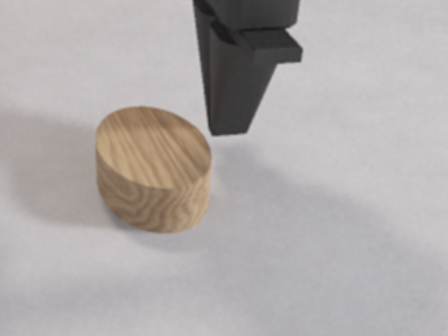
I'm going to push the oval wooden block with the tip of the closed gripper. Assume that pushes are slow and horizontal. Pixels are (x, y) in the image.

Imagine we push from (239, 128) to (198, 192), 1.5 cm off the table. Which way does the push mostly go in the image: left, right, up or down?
down

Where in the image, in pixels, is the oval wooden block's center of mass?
(151, 165)

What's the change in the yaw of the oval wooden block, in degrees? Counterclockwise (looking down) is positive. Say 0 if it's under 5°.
-25
